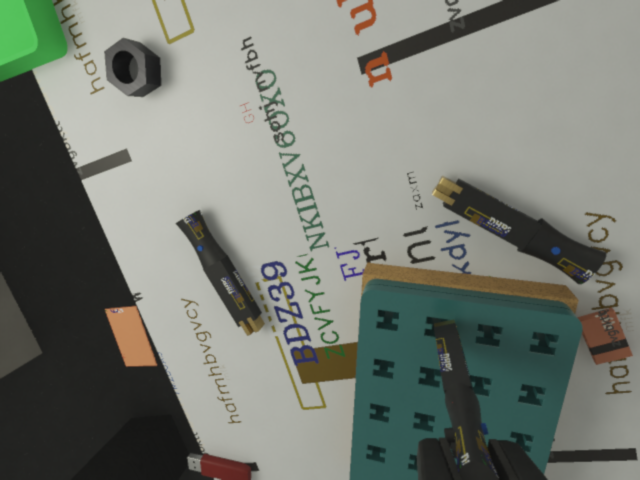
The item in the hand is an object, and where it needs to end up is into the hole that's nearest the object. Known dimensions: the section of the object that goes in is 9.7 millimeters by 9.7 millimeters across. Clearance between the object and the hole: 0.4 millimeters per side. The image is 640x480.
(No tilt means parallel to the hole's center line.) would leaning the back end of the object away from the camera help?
no

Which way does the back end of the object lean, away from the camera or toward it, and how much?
Away from the camera, 2 degrees.

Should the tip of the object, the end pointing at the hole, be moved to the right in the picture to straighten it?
Yes

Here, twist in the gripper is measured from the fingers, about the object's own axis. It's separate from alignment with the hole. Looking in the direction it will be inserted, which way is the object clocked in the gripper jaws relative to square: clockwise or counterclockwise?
Counterclockwise

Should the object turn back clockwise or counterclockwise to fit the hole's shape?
clockwise

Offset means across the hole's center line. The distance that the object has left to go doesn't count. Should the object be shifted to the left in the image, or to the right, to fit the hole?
It should be shifted to the left.

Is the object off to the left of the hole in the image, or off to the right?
It's off to the right.
